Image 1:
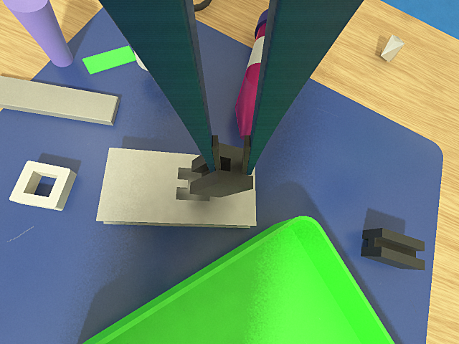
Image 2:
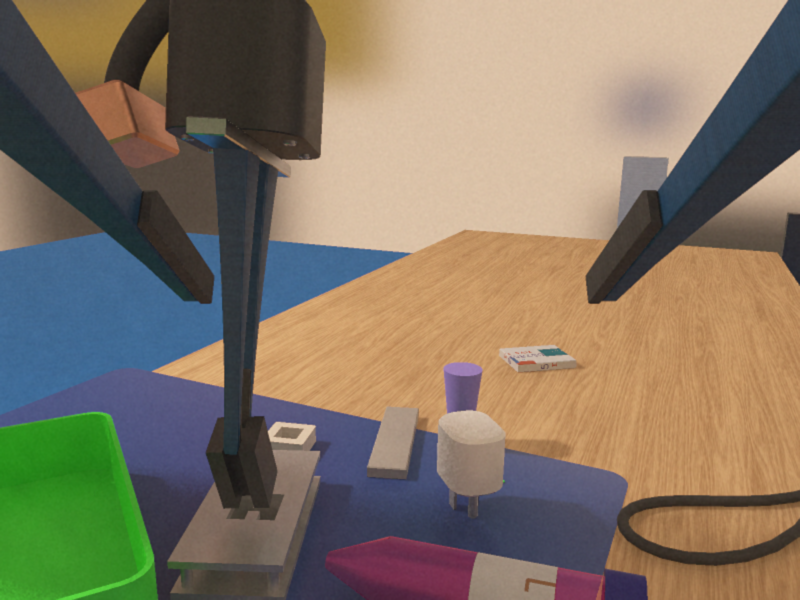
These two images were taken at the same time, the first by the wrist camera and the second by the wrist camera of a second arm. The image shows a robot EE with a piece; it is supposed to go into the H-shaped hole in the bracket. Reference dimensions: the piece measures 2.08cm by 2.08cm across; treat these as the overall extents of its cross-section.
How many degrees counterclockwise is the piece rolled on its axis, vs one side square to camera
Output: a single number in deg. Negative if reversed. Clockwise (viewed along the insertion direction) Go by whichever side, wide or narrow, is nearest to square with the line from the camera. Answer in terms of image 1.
-29.7
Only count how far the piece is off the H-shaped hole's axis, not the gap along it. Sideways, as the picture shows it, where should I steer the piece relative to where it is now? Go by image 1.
Further left
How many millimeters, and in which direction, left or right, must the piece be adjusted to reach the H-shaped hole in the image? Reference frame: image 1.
6.9 mm, left
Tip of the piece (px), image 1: [206, 179]
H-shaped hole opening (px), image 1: [194, 184]
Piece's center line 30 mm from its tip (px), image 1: [230, 168]
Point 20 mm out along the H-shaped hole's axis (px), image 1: [195, 175]
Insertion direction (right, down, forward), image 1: [-0.20, 0.31, 0.93]
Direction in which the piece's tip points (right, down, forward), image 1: [-0.51, 0.21, 0.83]
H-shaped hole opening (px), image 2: [256, 506]
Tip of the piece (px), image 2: [251, 489]
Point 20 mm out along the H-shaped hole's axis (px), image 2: [254, 467]
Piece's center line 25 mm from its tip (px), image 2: [240, 451]
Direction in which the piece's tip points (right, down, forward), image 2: [0.06, 0.83, 0.56]
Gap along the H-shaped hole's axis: 12.8 mm
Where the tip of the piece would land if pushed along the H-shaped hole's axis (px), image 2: [252, 514]
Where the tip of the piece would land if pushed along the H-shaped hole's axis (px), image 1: [204, 184]
